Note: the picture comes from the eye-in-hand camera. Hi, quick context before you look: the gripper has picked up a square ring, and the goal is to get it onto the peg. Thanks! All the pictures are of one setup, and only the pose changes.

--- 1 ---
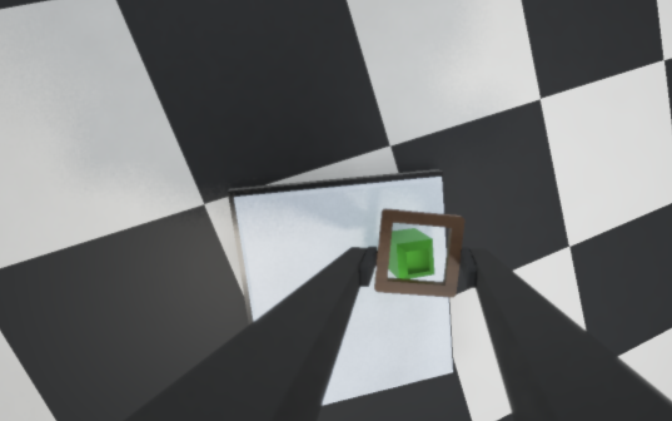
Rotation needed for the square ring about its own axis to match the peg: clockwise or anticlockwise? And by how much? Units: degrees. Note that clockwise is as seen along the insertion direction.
11° anticlockwise
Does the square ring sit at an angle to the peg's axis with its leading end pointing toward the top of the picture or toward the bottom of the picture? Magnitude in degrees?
3° down
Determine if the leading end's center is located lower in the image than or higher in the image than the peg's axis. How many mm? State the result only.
3.6 mm higher

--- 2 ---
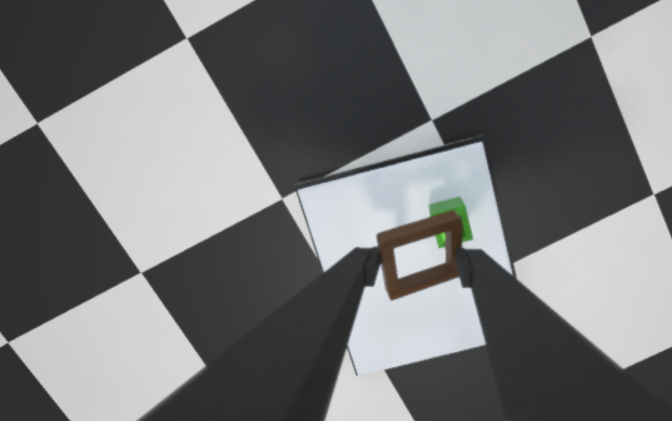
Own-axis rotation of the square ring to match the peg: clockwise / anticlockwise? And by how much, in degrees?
6° anticlockwise
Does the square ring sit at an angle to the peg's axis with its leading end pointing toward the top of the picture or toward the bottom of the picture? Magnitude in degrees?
25° up
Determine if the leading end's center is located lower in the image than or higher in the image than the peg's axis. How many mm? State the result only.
3.6 mm lower
